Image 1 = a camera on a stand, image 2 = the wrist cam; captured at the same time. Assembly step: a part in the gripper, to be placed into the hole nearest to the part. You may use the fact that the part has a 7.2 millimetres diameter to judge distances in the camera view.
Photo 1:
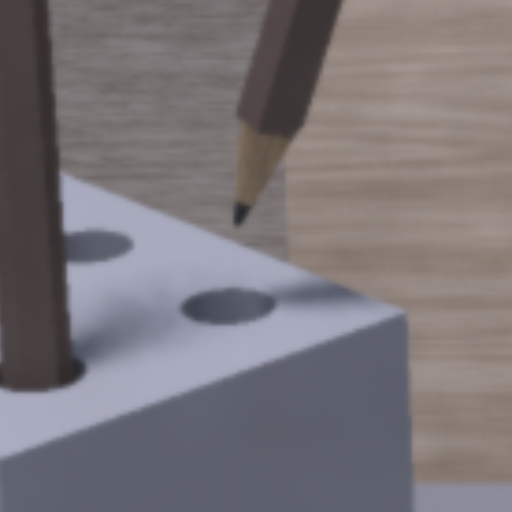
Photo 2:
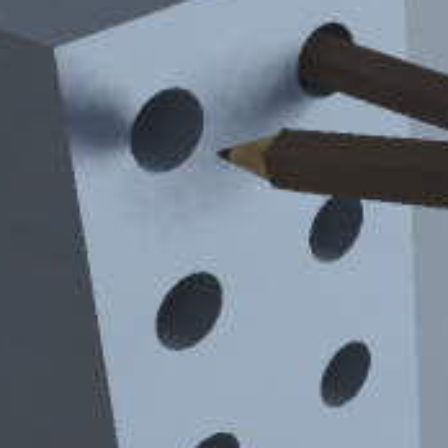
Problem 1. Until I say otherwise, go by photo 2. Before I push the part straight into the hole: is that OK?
Not yet. Tilt the part's rear end 8.9° down in the image and 18.0° farther from the camera, pivoting on its leading end. Move the part 1.4 mm farther from the camera. Then push it straight in.
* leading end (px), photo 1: [237, 224]
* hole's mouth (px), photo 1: [228, 306]
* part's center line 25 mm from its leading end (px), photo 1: [303, 11]
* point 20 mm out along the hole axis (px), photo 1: [218, 121]
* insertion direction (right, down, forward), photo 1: [0.07, 0.96, 0.26]
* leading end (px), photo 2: [220, 153]
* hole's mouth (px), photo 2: [167, 130]
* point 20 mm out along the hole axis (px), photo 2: [314, 184]
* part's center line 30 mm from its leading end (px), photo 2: [406, 171]
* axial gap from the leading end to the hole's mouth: 8.7 mm
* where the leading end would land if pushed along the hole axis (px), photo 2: [157, 130]
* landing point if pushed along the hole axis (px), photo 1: [241, 304]
